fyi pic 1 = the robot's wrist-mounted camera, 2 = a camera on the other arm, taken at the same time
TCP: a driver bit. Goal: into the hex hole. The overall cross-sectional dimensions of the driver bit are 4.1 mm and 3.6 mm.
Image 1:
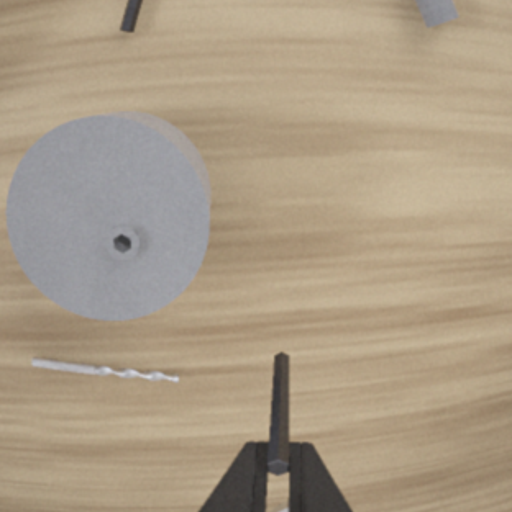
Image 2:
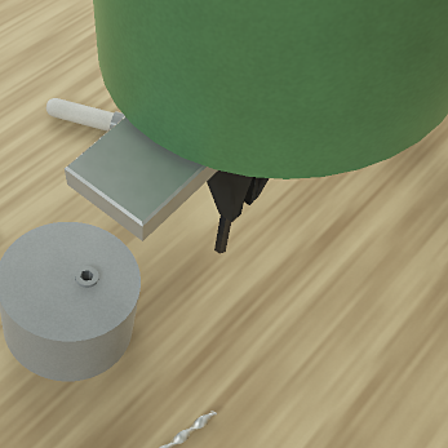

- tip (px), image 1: (281,358)
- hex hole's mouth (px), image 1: (122,243)
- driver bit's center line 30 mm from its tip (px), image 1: (278,448)
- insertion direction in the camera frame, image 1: [-0.12, -0.32, 0.94]
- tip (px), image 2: (220,248)
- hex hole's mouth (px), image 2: (86,275)
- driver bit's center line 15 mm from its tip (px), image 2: (225,223)
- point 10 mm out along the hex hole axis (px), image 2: (87,257)
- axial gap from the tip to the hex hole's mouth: 8 mm
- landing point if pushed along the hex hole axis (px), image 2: (215,263)
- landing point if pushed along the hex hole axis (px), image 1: (277,340)
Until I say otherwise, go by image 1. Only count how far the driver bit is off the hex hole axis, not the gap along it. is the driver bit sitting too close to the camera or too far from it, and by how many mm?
too far from the camera, 22 mm
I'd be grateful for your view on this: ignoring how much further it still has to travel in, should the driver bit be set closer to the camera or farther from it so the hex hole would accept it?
closer
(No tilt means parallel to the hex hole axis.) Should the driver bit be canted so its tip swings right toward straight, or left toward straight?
Left
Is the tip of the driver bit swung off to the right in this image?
Yes.
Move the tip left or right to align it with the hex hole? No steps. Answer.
left
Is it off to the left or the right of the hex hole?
right
